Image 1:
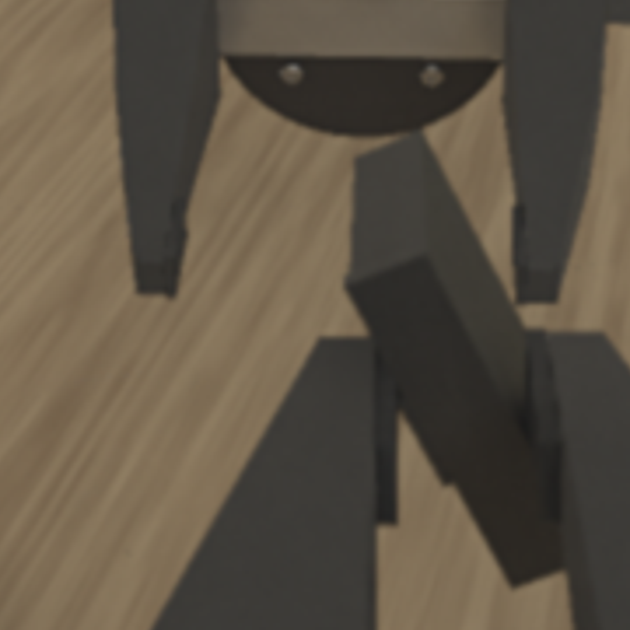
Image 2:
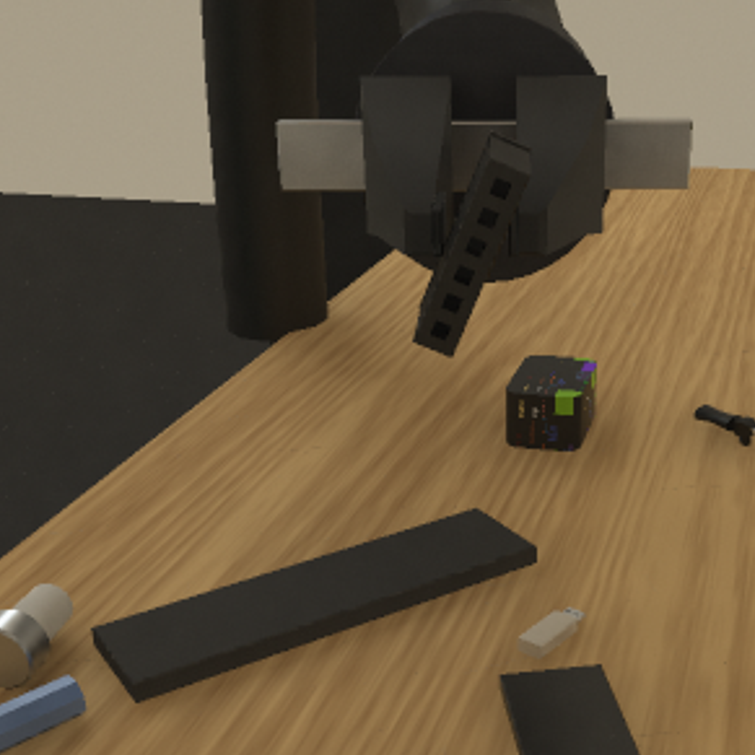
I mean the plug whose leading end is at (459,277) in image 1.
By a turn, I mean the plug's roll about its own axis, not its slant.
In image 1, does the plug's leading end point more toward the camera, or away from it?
Away
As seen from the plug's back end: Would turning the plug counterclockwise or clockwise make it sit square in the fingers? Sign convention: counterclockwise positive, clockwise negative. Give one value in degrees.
-23
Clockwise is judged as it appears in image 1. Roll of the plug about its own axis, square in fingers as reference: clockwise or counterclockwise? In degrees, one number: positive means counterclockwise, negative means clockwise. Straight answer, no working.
+23
